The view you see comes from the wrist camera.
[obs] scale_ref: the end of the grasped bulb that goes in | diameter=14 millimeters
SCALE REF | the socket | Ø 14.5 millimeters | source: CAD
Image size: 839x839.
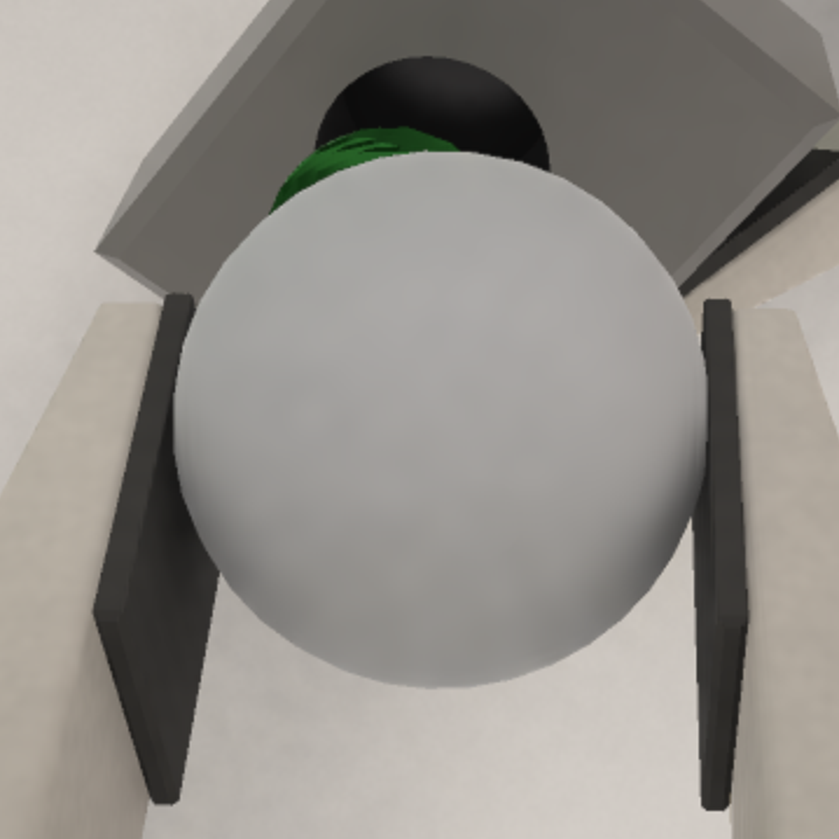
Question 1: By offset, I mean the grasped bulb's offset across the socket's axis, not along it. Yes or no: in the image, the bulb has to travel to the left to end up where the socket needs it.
No
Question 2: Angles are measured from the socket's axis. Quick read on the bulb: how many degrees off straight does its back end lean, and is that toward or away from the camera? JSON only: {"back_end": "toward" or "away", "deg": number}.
{"back_end": "toward", "deg": 13}
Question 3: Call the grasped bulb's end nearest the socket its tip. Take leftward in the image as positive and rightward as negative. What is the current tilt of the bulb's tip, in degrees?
9°
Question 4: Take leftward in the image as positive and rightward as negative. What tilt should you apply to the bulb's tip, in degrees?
-9°
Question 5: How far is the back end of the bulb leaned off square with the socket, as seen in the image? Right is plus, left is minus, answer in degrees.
9°
